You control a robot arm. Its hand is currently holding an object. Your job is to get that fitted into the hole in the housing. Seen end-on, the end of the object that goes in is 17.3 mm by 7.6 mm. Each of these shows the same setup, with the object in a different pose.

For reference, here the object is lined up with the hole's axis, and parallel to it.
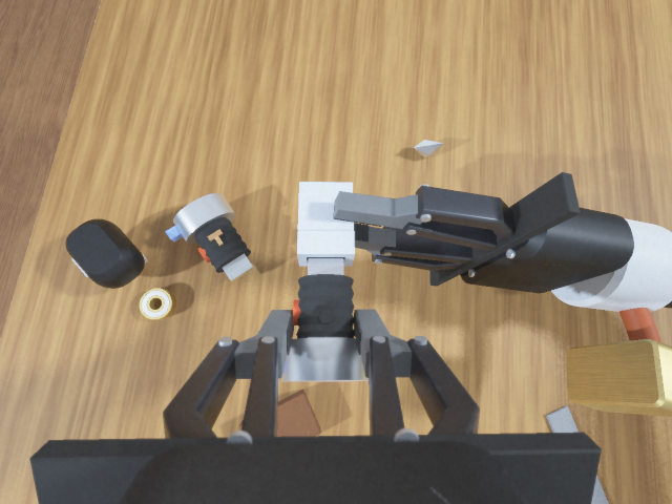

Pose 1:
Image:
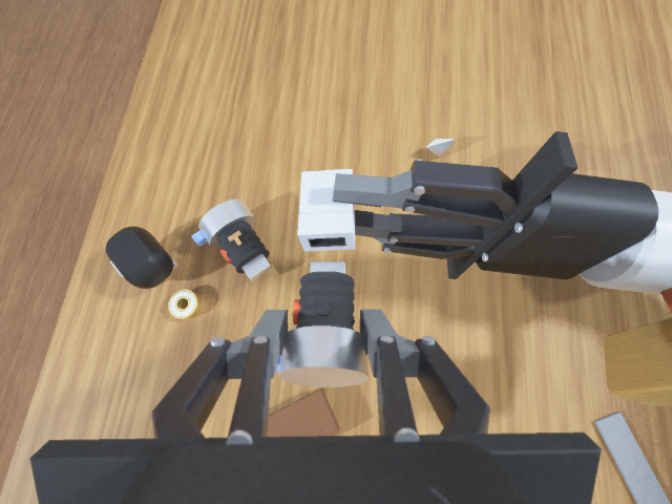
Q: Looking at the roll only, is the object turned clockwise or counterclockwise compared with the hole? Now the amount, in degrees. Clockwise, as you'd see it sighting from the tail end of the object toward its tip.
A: 3 deg clockwise
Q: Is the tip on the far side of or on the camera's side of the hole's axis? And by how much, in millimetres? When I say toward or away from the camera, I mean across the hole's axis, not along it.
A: 6 mm to the far side
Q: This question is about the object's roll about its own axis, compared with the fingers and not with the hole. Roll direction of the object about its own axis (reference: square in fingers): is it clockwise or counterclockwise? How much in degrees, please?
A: 4 deg counterclockwise
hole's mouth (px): (327, 242)
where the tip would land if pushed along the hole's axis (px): (328, 248)
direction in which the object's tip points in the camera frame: [0.03, -0.82, 0.57]
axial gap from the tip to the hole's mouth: 10 mm

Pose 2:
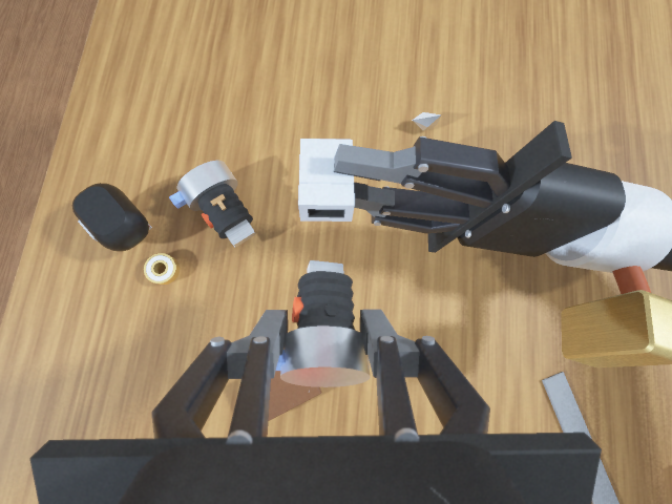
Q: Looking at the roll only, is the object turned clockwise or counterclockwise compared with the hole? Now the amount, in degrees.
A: 12 deg clockwise
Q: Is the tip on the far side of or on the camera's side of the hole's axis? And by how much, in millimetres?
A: 10 mm to the far side
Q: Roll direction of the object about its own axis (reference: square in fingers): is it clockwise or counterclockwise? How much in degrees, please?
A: 12 deg clockwise
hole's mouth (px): (326, 213)
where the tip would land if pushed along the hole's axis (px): (325, 222)
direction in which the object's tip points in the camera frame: [-0.02, -0.82, 0.57]
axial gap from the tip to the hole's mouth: 24 mm

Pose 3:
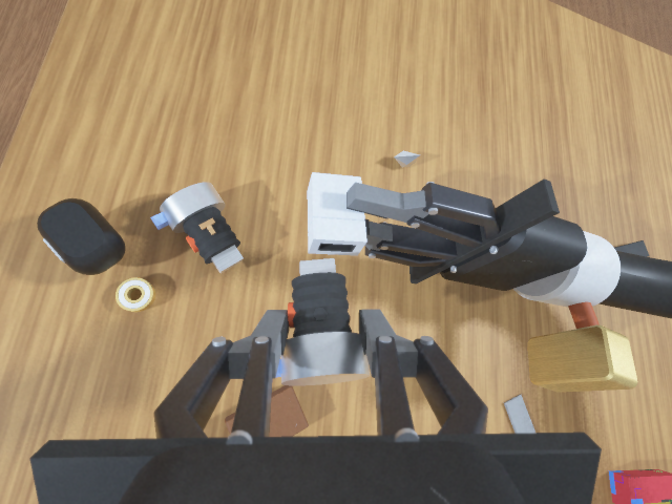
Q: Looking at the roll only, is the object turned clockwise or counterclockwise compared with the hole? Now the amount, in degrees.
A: 14 deg counterclockwise
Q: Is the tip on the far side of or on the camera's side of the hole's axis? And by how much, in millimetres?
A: 2 mm to the camera's side
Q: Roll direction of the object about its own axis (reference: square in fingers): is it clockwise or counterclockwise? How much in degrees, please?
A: 3 deg counterclockwise
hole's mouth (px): (336, 247)
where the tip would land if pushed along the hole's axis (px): (317, 247)
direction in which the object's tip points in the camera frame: [-0.09, -0.89, 0.45]
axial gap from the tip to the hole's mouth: 9 mm

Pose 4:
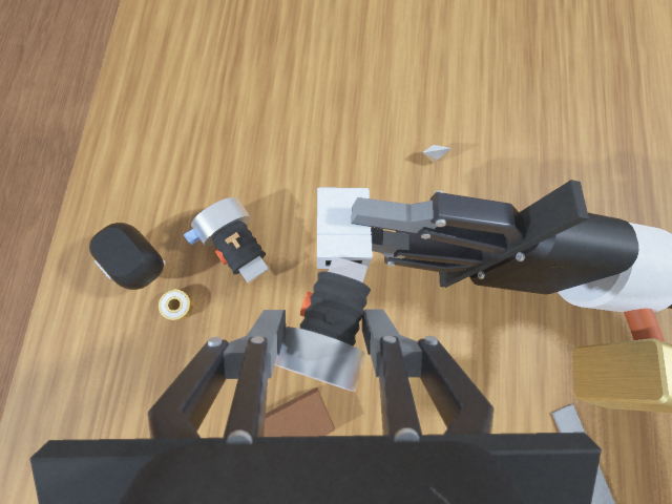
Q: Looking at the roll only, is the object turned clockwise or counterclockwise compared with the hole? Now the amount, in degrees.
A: 0 deg
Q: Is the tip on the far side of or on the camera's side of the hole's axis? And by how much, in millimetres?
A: 7 mm to the camera's side
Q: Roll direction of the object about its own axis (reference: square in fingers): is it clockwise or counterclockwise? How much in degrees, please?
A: 0 deg
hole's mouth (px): (343, 263)
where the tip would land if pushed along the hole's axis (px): (349, 258)
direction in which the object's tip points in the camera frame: [0.30, -0.88, 0.36]
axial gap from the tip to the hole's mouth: 3 mm

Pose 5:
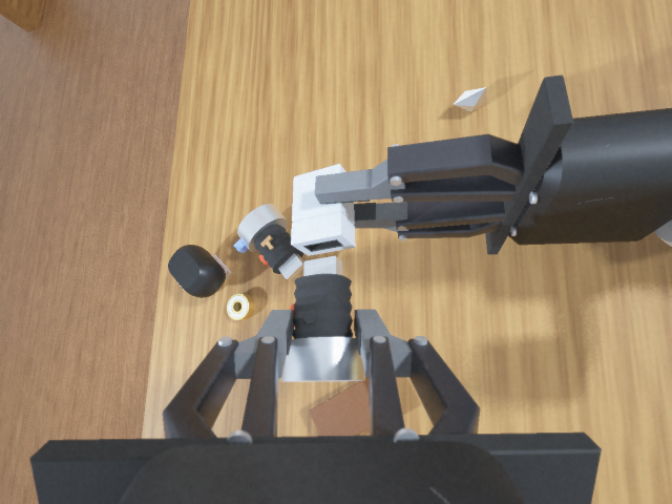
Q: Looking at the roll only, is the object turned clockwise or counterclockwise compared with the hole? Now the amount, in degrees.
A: 0 deg
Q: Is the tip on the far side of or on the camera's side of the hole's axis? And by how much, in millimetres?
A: 0 mm
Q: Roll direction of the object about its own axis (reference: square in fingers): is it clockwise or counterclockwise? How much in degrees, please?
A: 27 deg counterclockwise
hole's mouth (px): (323, 246)
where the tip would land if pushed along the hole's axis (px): (323, 246)
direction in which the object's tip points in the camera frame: [-0.01, -0.93, 0.36]
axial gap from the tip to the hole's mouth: 8 mm

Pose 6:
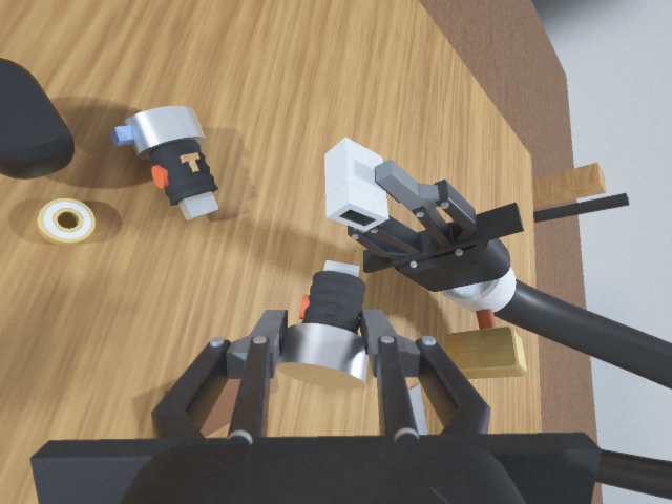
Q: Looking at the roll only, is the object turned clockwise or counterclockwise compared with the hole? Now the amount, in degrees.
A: 37 deg counterclockwise
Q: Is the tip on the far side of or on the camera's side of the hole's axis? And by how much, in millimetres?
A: 9 mm to the far side
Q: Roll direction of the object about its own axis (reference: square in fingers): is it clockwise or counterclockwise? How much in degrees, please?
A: 1 deg clockwise
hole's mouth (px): (357, 218)
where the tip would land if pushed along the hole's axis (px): (340, 227)
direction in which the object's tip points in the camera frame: [0.18, -0.81, 0.57]
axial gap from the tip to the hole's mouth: 23 mm

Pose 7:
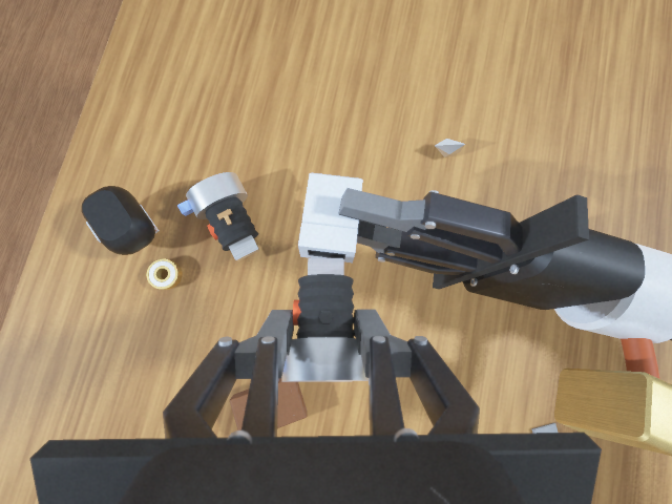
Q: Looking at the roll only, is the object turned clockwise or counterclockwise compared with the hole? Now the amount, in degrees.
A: 0 deg
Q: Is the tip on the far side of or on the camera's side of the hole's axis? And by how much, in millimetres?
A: 0 mm
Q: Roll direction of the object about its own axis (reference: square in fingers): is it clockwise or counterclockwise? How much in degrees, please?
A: 0 deg
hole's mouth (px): (326, 254)
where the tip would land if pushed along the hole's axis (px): (326, 254)
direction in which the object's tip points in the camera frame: [-0.01, -0.93, 0.36]
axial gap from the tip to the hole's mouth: 3 mm
